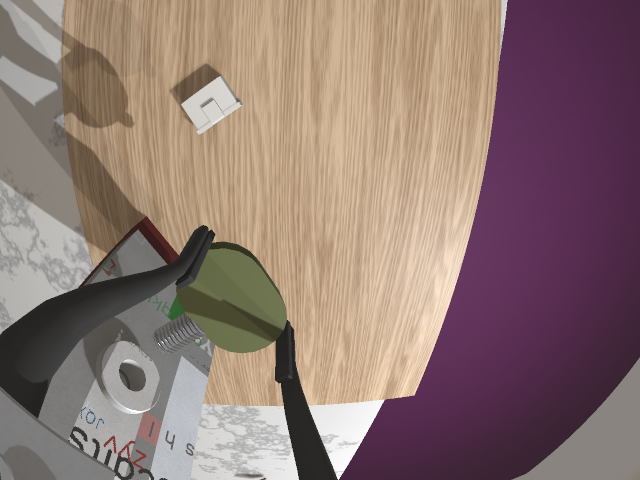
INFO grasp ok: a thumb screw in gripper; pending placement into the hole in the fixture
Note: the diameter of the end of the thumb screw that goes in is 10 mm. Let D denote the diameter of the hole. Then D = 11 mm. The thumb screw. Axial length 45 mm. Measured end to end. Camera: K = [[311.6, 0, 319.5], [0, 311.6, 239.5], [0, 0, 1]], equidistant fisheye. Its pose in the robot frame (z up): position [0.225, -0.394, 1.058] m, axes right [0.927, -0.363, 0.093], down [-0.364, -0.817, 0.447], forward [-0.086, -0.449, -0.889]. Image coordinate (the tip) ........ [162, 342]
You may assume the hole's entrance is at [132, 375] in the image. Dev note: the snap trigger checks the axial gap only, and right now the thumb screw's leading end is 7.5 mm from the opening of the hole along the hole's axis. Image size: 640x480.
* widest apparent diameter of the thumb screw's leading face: 28 px
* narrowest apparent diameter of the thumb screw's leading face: 13 px
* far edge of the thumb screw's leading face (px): [167, 340]
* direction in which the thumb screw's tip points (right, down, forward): [-0.86, 0.51, -0.08]
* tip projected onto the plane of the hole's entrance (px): [149, 349]

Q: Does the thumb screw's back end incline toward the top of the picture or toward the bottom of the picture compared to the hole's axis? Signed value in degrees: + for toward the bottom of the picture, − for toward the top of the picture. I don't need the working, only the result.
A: -2

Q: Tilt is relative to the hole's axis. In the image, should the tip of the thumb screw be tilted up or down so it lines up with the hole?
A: up

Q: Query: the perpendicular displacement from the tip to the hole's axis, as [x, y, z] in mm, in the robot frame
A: [-0.3, 2.0, 14.0]

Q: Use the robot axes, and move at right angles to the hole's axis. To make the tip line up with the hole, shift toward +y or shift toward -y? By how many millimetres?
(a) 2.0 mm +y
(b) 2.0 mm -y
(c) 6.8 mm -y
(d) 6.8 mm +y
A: a

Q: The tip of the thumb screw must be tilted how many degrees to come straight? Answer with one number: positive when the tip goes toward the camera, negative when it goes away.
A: -13°

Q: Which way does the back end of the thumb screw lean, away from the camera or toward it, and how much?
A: Away from the camera, 13 degrees.

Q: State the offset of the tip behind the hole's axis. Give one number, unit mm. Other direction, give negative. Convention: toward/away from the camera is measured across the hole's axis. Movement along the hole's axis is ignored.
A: 13.1
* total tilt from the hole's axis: 13°
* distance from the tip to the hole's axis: 14.1 mm
